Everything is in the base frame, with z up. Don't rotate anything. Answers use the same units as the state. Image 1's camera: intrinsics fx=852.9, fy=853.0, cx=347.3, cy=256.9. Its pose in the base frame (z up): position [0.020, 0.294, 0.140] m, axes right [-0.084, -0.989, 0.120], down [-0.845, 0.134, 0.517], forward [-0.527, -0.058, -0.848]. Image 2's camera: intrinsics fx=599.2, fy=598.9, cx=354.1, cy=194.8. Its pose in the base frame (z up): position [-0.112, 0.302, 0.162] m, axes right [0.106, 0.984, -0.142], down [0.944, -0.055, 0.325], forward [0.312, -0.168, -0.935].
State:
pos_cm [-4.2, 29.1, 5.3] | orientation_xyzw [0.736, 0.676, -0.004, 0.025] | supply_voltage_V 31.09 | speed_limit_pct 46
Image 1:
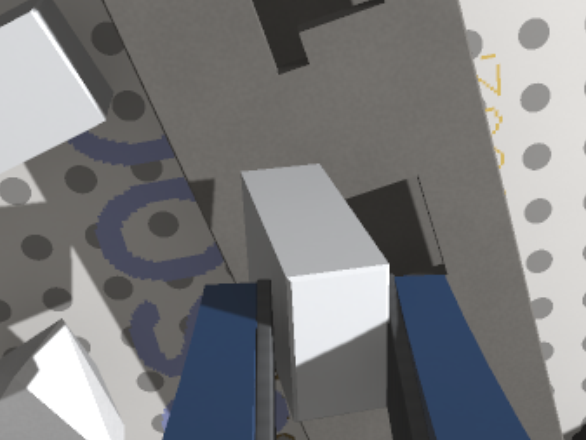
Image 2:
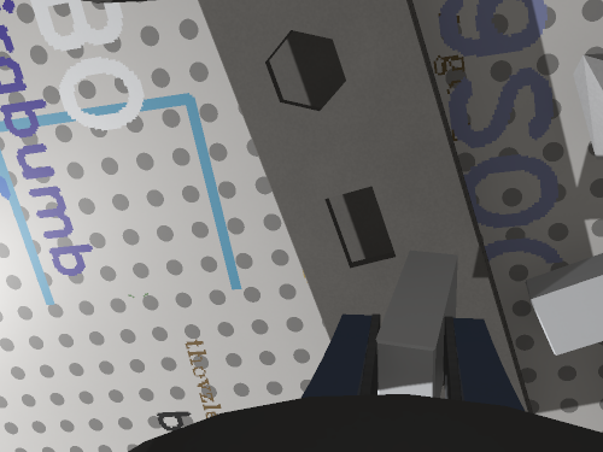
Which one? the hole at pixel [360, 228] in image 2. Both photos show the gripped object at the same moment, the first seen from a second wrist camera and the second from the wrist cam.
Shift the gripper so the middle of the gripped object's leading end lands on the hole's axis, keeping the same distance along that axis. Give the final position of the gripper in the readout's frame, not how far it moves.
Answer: [-5.4, 27.2, 5.3]
